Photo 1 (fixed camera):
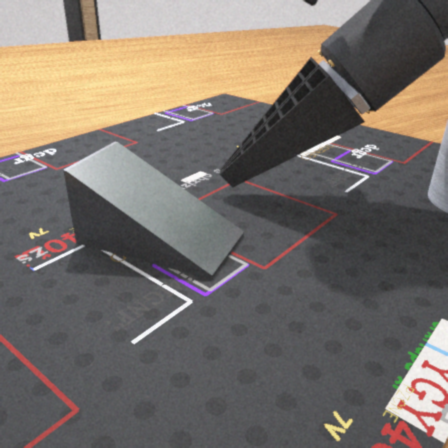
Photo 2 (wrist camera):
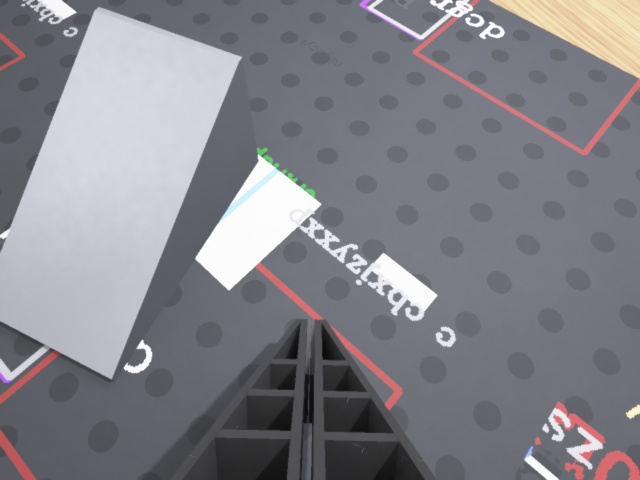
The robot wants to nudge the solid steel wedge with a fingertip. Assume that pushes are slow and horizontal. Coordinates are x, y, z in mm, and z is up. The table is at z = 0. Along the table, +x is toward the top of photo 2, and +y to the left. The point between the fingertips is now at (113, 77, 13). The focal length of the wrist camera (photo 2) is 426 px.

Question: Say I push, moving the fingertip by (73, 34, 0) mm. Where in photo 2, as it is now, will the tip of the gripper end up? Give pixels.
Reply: (219, 142)

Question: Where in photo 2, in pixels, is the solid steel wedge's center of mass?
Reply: (141, 173)

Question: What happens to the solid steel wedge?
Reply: It slides, and turns counterclockwise by about 20° (seen from above).

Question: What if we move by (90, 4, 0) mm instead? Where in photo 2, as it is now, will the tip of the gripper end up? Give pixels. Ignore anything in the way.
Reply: (302, 108)
